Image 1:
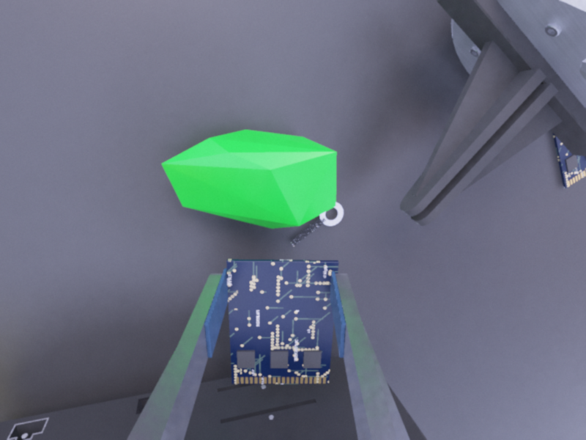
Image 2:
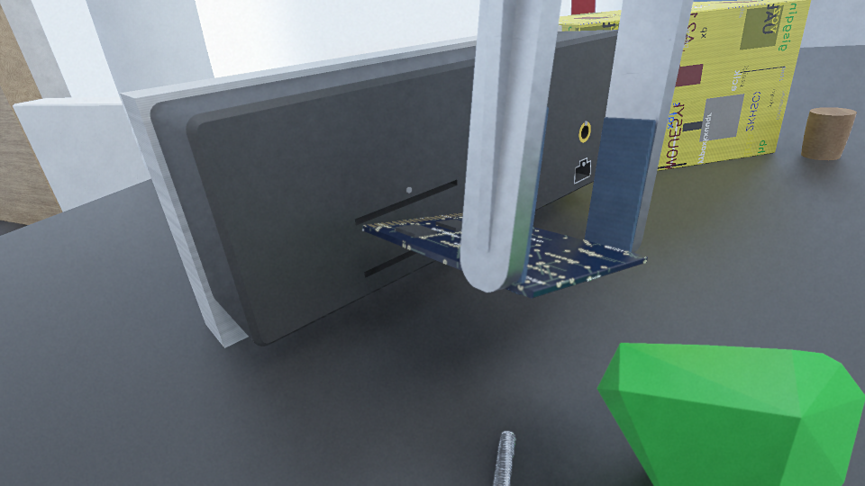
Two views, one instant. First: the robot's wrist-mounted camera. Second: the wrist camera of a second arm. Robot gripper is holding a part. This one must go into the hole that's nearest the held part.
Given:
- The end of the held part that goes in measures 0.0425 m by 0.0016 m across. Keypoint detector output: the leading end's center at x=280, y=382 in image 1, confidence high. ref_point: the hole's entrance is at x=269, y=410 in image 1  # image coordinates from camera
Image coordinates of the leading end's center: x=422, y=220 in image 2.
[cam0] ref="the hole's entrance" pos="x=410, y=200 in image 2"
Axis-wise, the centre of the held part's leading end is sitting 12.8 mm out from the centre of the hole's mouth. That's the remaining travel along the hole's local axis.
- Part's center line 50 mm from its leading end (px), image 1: x=282, y=285
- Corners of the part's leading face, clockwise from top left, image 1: x=232, y=381, x=327, y=381, x=328, y=384, x=232, y=384
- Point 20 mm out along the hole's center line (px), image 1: x=268, y=373
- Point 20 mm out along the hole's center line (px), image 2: x=451, y=215
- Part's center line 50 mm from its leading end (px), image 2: x=555, y=261
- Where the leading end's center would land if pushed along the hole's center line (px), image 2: x=397, y=210
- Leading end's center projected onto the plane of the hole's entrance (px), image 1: x=281, y=405
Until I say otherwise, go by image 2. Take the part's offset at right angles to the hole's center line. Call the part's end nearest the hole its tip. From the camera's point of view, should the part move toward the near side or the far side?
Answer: Toward the far side.
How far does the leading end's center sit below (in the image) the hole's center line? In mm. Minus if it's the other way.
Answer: 4
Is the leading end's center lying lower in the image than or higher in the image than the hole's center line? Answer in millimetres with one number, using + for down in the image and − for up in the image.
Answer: 4
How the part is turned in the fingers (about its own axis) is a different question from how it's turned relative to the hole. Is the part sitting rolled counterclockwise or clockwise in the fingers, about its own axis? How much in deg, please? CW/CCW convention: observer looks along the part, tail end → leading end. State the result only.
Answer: Counterclockwise, 2°
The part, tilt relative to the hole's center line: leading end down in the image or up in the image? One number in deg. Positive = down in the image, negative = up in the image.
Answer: 3
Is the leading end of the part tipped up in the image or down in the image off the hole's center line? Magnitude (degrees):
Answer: Down, 3°
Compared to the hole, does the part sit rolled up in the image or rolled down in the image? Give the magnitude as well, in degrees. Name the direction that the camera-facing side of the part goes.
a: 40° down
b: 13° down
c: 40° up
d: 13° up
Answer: d
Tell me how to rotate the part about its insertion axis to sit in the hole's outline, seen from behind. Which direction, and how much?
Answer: Counterclockwise, 13 degrees
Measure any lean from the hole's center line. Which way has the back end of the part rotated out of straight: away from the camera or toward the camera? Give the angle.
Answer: Toward the camera, 4°
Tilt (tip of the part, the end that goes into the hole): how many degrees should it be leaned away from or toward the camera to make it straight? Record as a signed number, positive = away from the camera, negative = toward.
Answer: -4°
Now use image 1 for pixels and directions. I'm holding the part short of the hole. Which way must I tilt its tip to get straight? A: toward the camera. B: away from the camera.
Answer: A
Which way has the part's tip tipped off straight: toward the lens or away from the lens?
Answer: Away from the lens, by 4°.
